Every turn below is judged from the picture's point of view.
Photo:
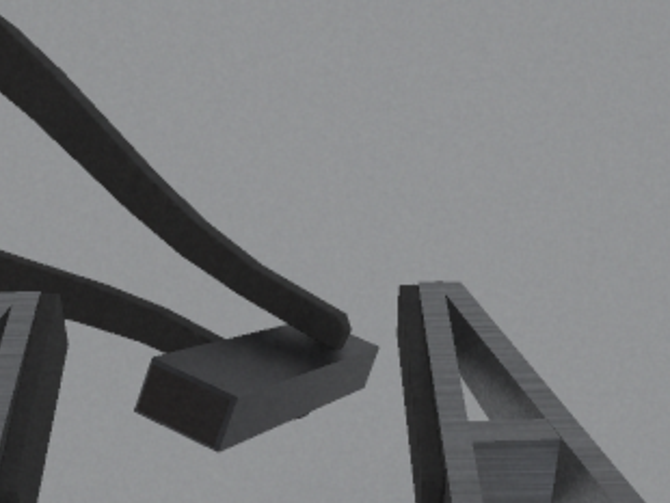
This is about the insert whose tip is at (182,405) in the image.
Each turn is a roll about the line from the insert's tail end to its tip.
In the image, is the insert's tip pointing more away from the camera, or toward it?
Toward

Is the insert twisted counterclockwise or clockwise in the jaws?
Counterclockwise
